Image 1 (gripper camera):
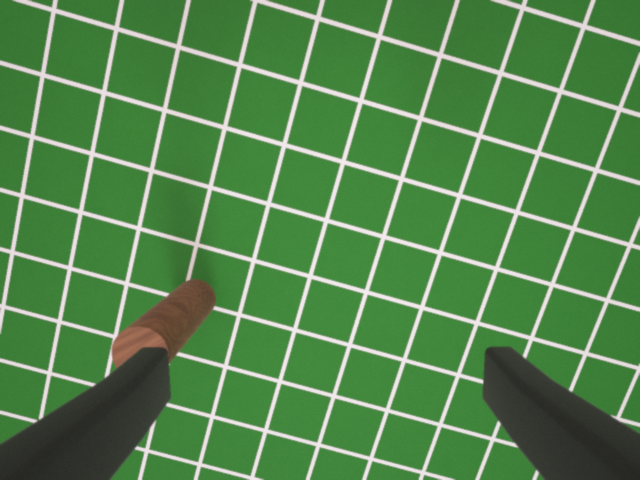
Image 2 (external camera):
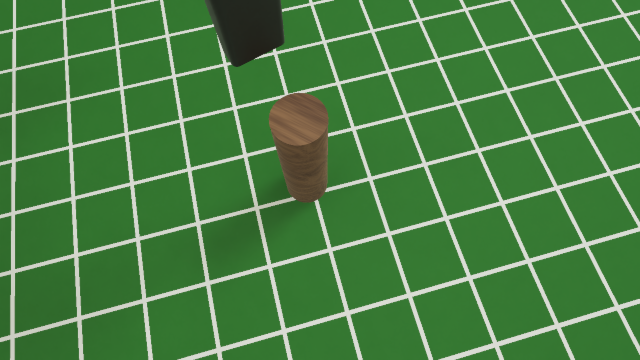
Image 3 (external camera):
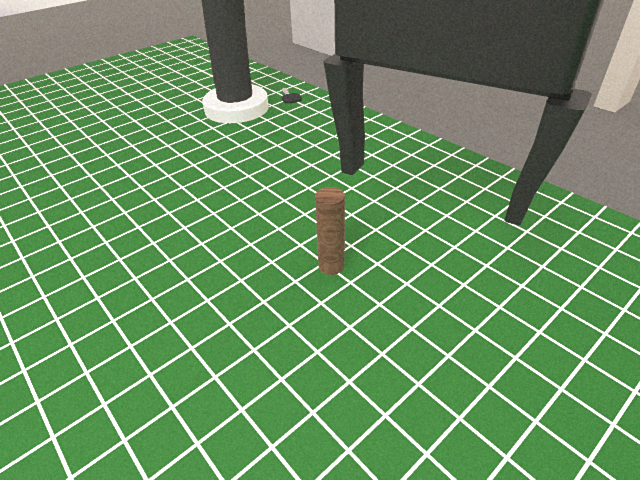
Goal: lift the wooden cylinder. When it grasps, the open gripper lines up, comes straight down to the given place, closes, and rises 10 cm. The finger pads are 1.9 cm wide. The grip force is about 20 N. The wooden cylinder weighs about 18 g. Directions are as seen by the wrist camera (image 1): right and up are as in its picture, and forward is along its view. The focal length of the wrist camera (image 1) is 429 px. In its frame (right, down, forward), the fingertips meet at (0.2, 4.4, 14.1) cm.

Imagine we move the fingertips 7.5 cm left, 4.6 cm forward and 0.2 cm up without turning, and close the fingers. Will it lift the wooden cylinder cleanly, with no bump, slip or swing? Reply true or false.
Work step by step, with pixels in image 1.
Open fingertips: (35, 337) and (271, 336)
Their height above the table: 5.7 cm
Way in: clear.
The fingers overlap it by 1.8 cm from their tips.
Width at the pads: 2.3 cm
Once gripped, the pads press on it head-on.
Weight: about 18 g
Center of mass: (172, 321), 0.0 cm horizontally from the middle of where it's gripped
The pads can hold that.
Answer: true

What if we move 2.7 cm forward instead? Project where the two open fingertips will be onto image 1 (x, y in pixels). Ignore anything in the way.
(193, 353) and (457, 353)

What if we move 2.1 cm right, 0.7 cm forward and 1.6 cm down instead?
(236, 413) and (534, 413)

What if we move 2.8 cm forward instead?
(194, 352) and (456, 352)

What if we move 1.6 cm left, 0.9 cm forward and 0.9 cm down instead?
(133, 391) and (427, 391)

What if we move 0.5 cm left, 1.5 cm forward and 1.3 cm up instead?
(170, 325) and (453, 325)

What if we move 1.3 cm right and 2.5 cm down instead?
(209, 450) and (523, 451)

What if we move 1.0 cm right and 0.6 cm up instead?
(199, 356) and (513, 356)

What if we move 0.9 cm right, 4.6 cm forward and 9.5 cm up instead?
(226, 123) and (463, 121)
